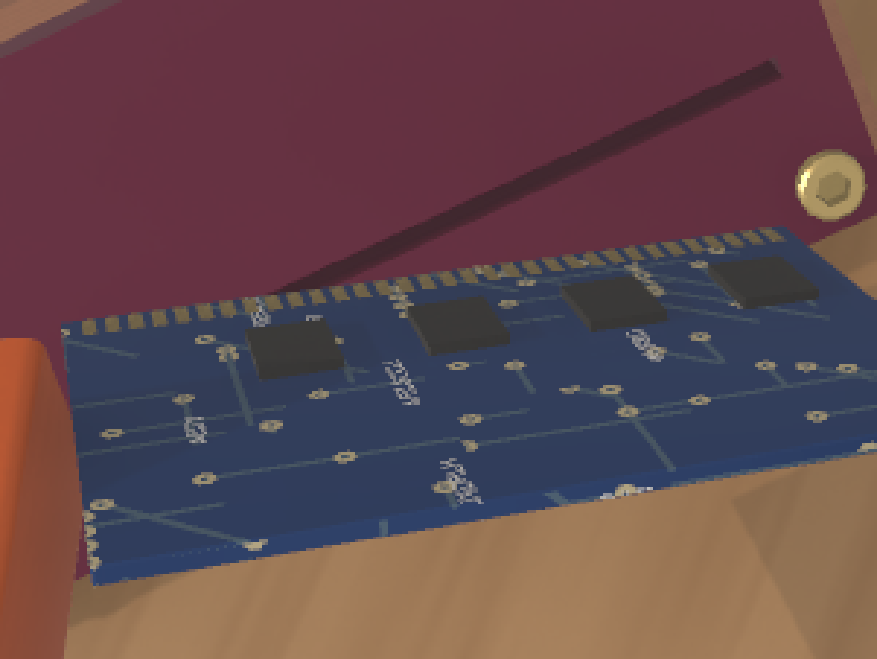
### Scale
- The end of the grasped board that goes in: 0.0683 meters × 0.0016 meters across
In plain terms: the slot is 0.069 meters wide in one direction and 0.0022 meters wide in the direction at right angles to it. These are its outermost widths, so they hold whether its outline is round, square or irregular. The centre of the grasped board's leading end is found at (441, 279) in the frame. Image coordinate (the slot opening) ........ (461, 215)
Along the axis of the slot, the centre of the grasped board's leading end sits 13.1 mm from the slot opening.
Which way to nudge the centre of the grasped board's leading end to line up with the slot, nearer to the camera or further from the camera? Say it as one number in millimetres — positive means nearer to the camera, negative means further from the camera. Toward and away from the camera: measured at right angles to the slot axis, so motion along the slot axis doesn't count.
1
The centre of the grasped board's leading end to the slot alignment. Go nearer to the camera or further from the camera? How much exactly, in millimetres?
Nearer, 1 mm
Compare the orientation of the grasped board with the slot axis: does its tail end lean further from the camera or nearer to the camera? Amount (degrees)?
0 deg
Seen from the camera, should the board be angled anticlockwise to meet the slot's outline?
Yes
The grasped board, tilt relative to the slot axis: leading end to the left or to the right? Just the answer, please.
Left
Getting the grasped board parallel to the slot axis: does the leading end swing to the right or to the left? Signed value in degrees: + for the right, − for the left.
10
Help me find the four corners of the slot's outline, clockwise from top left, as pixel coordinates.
(151, 347), (768, 60), (776, 80), (162, 365)
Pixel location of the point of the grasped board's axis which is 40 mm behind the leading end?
(563, 462)
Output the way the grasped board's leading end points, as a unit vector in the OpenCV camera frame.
[-0.30, -0.41, 0.86]
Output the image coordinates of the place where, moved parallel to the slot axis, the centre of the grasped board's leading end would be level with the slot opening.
(433, 230)
